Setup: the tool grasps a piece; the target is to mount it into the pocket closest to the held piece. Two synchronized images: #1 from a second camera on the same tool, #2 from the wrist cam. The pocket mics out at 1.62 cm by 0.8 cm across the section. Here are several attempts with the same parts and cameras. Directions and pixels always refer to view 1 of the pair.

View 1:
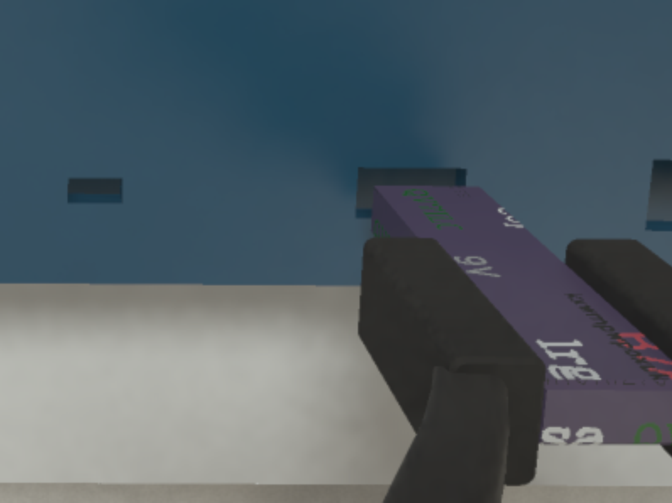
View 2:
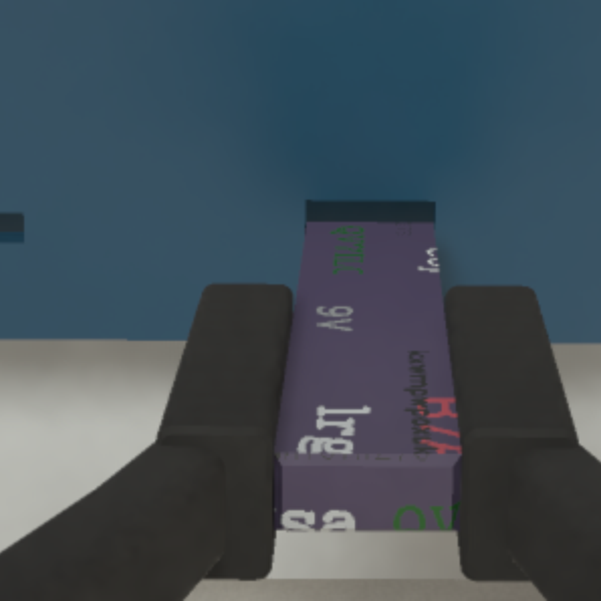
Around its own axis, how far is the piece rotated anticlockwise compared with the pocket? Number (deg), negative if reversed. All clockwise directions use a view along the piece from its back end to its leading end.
0.0
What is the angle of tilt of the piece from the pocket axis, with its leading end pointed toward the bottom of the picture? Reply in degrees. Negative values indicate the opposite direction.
0.0
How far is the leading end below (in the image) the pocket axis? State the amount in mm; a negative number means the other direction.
0.0
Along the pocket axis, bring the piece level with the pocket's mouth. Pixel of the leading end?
(410, 193)
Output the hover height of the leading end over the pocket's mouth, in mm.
5.5

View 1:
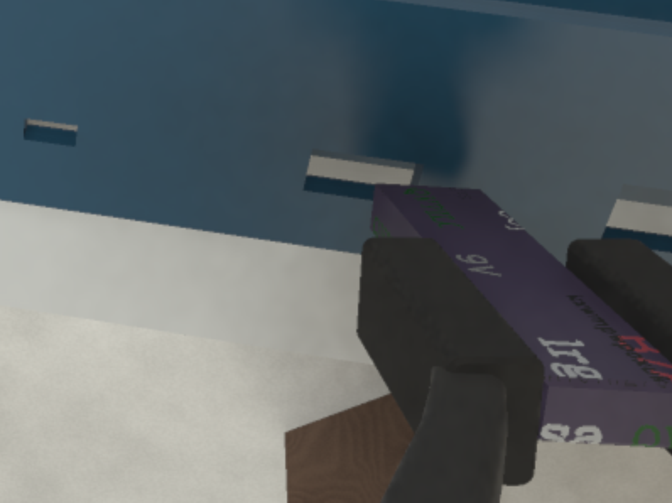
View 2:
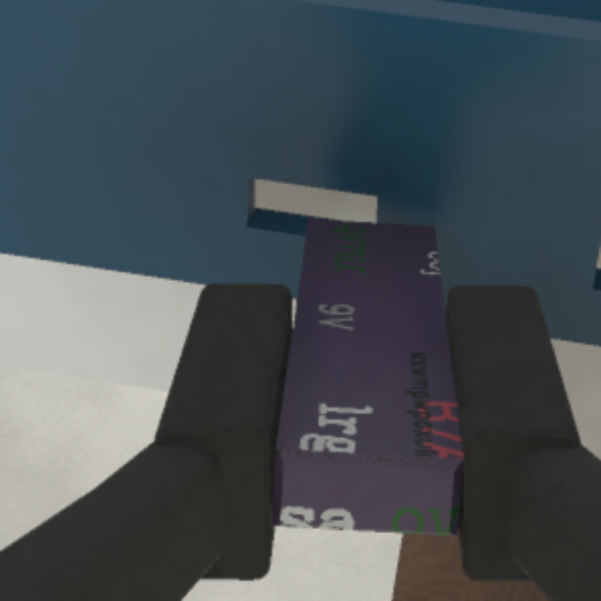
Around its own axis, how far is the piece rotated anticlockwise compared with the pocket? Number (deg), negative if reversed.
1.4
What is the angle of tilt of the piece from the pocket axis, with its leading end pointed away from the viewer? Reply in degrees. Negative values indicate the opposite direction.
16.6
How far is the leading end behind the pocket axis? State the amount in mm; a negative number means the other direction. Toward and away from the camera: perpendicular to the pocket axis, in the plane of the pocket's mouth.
2.7
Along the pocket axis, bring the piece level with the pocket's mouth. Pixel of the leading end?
(418, 185)
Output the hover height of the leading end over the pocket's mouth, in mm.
4.9
